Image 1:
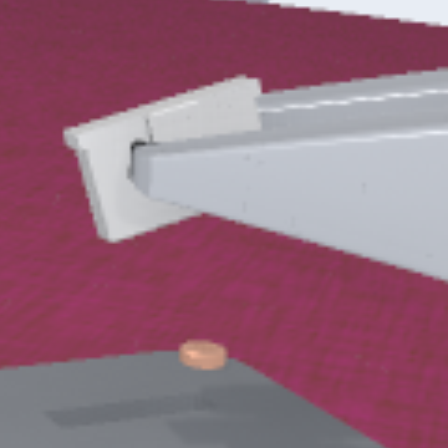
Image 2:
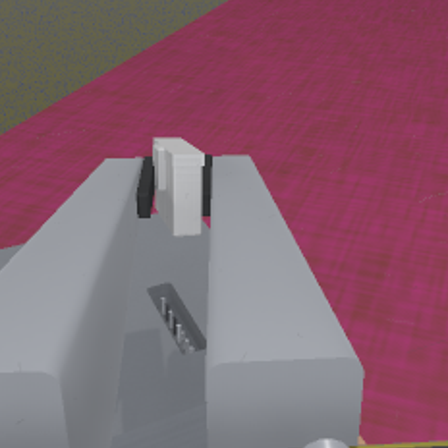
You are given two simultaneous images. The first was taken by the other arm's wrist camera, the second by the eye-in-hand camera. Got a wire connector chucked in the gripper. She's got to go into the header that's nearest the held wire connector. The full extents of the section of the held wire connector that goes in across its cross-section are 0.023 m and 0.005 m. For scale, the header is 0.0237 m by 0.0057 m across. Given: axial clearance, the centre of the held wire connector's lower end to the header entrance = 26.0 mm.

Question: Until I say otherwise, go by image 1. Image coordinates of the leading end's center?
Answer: (188, 213)

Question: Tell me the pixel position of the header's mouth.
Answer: (132, 409)

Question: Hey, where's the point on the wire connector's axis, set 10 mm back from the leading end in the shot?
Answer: (169, 137)

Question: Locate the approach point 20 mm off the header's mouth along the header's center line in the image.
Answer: (145, 260)

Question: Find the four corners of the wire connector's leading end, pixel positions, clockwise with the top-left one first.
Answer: (98, 237), (260, 184), (277, 189), (111, 244)

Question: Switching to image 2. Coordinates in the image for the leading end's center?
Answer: (176, 221)

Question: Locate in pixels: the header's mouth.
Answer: (176, 316)

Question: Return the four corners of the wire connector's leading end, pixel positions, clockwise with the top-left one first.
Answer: (155, 209), (179, 207), (202, 235), (173, 237)

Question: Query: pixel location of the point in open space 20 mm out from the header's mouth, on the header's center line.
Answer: (171, 233)

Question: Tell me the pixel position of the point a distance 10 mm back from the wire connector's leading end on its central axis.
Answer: (176, 168)

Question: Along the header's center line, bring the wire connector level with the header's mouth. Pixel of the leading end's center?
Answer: (182, 332)

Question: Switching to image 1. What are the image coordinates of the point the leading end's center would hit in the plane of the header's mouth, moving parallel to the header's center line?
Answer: (170, 406)

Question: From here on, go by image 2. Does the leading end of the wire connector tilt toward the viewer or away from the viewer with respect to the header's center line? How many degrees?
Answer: 18 deg toward

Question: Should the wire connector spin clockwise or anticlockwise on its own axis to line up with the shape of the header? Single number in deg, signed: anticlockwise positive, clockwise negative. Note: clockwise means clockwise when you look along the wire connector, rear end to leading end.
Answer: 10

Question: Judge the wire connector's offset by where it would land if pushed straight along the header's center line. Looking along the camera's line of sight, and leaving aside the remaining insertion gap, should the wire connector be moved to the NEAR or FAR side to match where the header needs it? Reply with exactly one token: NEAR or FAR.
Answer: FAR

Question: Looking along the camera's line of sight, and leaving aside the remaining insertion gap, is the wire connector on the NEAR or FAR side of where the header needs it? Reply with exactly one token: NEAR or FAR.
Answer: NEAR

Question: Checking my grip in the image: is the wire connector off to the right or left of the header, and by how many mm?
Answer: Right, 1 mm

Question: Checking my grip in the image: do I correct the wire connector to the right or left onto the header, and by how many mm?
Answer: Left, 1 mm

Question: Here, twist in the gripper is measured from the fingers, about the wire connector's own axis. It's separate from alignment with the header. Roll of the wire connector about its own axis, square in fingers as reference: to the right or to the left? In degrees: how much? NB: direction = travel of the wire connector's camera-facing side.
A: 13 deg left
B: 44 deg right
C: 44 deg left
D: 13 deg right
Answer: D

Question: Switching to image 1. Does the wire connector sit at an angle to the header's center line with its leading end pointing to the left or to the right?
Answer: right
